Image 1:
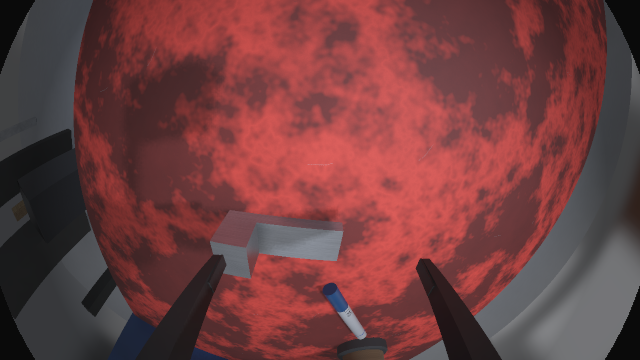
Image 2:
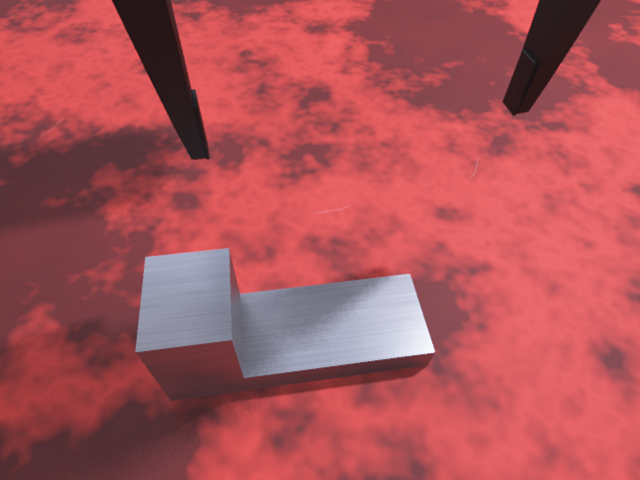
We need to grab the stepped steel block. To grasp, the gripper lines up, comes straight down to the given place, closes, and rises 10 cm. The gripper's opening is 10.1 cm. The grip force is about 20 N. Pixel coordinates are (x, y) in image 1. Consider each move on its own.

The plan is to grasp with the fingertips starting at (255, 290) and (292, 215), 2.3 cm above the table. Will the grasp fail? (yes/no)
yes

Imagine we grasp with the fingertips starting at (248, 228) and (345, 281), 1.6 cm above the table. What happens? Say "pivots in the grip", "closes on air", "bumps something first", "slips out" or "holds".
bumps something first

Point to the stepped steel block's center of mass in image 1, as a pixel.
(264, 241)

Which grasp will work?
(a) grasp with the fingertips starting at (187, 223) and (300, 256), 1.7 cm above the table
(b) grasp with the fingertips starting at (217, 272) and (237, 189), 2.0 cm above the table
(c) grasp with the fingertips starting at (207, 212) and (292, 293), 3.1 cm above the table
(a)

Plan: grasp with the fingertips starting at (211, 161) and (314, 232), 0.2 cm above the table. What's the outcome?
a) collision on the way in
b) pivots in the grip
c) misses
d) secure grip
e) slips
a

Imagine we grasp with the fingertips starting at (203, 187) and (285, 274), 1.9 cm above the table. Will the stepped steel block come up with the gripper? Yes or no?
No

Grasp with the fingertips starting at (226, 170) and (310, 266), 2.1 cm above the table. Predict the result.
The fingers miss it, and close on air.

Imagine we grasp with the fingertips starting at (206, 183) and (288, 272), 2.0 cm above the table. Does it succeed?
No.
